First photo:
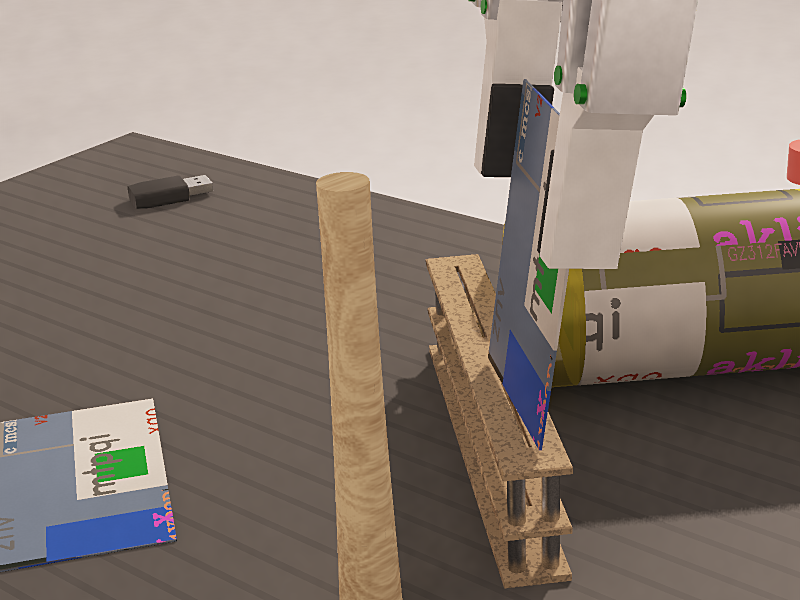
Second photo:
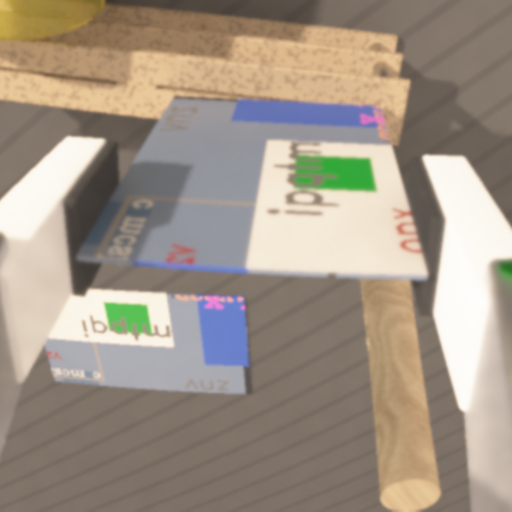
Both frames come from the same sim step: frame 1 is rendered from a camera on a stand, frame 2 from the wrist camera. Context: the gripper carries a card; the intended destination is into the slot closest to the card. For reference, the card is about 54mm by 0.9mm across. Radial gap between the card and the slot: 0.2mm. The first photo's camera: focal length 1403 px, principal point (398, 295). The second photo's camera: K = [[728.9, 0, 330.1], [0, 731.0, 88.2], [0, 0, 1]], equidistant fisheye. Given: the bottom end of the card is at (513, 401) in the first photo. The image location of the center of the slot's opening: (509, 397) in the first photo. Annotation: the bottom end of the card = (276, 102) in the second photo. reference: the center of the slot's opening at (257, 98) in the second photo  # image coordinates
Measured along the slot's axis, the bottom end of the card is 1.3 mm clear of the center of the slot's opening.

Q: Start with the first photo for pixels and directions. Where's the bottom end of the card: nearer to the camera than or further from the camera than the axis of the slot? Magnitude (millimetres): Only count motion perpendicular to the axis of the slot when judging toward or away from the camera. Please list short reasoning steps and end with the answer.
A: The first photo: tip at (513, 401), slot at (509, 397)
The second photo: tip at (276, 102), slot at (257, 98)
Let g be the gap along the axis, d the offset away from the first photo's camera, and s the offset to the right in the first photo
s ≈ 1.1 mm
In the first photo it looks -1.3 mm out along the axis: 0.87 g + 0.5 d = -1.3
In the second photo it looks 4.9 mm across the axis (right is positive): -0.99 d + 0.12 s = 4.9
Solving: g = 1.3 mm, d = -4.8 mm
Final answer: 4.8 mm nearer

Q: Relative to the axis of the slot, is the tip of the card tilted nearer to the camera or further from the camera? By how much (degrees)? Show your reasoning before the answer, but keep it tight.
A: Tip at (513, 401)
50 mm back along its center line: (535, 237)
If it were straight, that would be at (511, 239)
The difference has a component of 2.8 px further from the camera
At about 1.49 px/mm, that's 2.8 / 1.49 = 1.9 mm
Its rear end leans asin(1.9 / 50) = 2° that way, so its tip points nearer to the camera
Final answer: 2° nearer

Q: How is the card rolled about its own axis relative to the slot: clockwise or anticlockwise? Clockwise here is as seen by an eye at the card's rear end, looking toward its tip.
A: Anticlockwise
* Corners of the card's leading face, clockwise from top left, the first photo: (488, 360), (491, 360), (540, 448), (537, 448)
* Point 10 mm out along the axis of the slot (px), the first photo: (508, 366)
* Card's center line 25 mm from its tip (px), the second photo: (271, 134)
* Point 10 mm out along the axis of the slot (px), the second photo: (254, 115)
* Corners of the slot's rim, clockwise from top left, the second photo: (159, 85), (357, 107), (356, 111), (159, 89)
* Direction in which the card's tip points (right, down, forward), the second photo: [-0.02, -0.28, 0.96]
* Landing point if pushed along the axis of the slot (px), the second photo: (276, 100)
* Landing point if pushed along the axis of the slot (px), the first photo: (513, 405)
